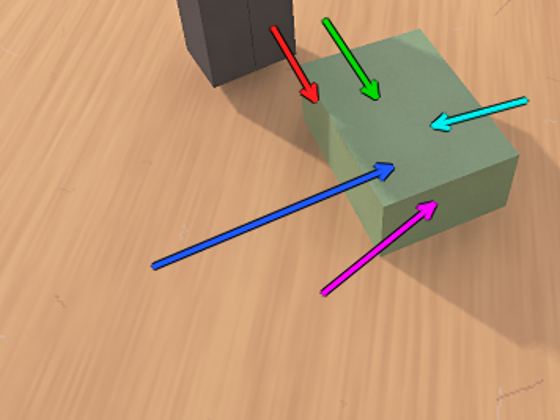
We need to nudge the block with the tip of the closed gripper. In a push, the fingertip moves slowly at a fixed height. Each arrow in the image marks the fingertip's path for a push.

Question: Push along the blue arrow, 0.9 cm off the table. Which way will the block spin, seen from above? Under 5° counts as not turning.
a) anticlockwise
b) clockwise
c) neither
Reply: a
